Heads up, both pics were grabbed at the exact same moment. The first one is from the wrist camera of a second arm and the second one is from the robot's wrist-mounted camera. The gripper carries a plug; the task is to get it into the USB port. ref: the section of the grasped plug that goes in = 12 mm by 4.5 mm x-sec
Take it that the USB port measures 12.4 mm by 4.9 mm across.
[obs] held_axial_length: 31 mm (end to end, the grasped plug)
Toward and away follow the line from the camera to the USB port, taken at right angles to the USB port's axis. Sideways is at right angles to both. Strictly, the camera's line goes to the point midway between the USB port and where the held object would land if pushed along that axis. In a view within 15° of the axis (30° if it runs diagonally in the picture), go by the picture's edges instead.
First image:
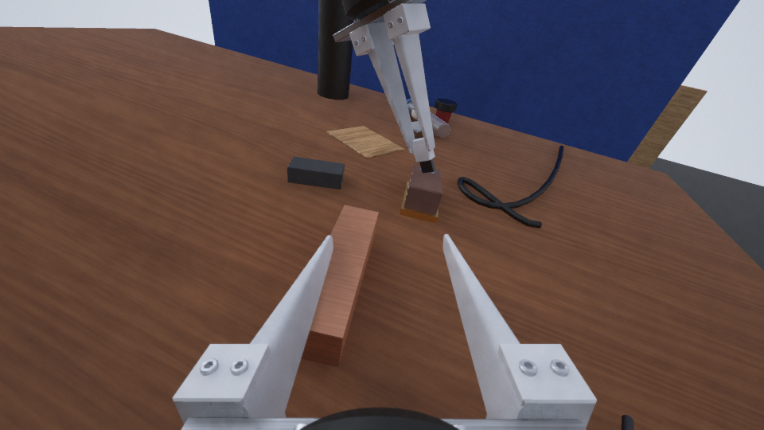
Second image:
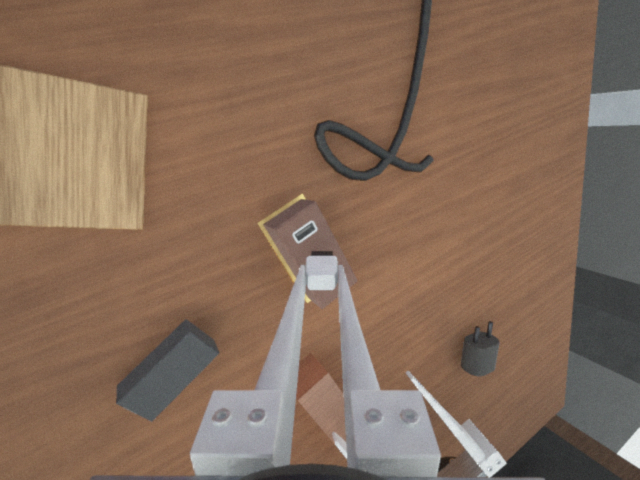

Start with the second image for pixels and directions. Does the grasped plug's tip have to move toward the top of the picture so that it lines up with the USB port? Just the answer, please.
Yes

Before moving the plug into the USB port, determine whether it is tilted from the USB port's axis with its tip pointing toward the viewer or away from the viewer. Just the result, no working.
Away

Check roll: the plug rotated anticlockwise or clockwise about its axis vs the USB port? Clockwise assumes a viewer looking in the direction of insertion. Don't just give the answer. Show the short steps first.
Across its tip, its midline runs from (311, 254) to (332, 254)
Matched to the USB port, that would run from (312, 258) to (331, 249)
So it's rolled about 26° clockwise
=> Clockwise

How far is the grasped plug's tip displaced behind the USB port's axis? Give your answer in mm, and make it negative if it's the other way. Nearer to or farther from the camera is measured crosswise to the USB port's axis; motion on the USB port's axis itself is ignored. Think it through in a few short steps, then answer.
The second image: tip at (322, 254), USB port at (305, 231)
The first image: tip at (429, 171), USB port at (427, 170)
Let g be the gap along the axis, d the offset away from the second image's camera, and s the offset downward in the second image
s ≈ 7.8 mm
In the second image it looks 13.3 mm out along the axis: 0.42 g + 0.9 d - 0.04 s = 13.3
In the first image it looks -0.6 mm out along the axis: 0.94 g - 0.26 d - 0.2 s = -0.6
Solving: g = 4.6 mm, d = 13.0 mm
=> 13.0

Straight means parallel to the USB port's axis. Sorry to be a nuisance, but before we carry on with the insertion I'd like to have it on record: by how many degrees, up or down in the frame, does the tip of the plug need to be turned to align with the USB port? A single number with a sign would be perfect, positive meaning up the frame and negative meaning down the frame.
-23°

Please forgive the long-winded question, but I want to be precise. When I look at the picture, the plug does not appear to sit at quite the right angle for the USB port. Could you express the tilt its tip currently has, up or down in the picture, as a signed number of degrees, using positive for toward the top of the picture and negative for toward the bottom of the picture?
+23°
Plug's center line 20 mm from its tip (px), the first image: (423, 151)
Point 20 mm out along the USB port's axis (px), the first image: (432, 151)
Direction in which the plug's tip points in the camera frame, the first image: [0.31, 0.87, 0.37]
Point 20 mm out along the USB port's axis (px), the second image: (320, 237)
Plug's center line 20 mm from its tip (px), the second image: (321, 271)
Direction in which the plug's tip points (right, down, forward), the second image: [0.02, -0.40, 0.92]
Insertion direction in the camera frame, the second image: [-0.44, -0.17, 0.88]
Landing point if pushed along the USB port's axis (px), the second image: (318, 252)
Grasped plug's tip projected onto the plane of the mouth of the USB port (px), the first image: (427, 176)

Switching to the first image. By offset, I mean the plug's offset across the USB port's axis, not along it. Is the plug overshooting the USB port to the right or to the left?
right

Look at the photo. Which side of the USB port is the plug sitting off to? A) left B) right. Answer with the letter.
B
